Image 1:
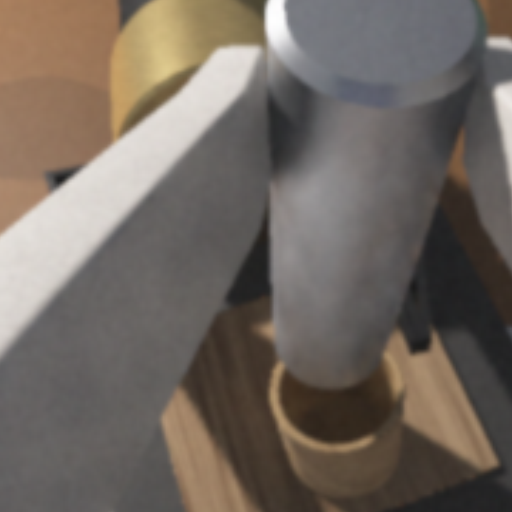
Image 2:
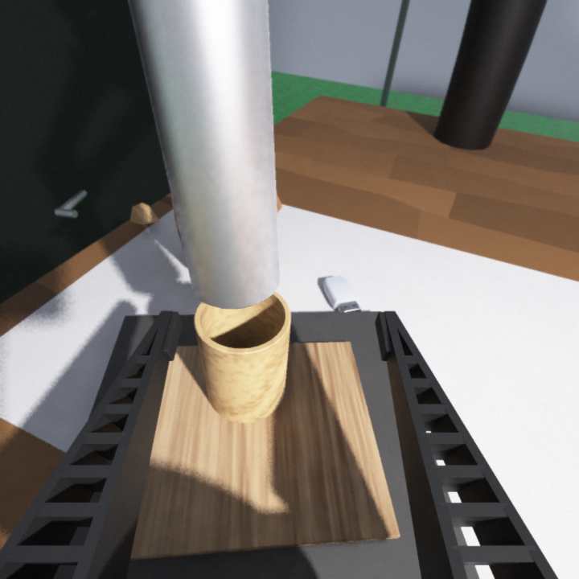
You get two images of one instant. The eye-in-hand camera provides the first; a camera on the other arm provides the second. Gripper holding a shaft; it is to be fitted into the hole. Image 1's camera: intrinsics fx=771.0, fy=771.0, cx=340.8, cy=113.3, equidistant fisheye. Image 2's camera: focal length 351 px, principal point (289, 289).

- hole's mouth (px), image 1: (337, 389)
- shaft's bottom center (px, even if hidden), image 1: (330, 337)
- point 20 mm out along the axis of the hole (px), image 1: (334, 360)
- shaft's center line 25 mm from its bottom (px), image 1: (336, 301)
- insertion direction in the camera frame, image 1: [0.04, 0.68, 0.74]
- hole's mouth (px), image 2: (243, 314)
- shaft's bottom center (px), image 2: (237, 285)
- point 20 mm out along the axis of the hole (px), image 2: (241, 276)
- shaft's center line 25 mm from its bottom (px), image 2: (228, 218)
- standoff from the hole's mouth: 21.2 mm
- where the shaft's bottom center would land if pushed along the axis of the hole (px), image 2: (239, 326)
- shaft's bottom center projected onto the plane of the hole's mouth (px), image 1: (334, 369)
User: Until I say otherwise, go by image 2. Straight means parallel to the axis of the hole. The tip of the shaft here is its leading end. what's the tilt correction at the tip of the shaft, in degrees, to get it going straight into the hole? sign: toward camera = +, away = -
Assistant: -8°
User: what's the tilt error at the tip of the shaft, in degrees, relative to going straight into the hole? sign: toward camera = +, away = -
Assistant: +8°
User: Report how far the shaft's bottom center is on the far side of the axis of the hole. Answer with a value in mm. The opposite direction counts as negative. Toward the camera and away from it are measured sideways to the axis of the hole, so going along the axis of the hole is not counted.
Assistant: -6.1
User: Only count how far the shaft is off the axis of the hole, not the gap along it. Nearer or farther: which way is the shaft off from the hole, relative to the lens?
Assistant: Nearer
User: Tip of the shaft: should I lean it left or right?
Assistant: Left.
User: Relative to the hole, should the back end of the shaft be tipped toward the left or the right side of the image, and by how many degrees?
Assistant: Toward the right side, 3 degrees
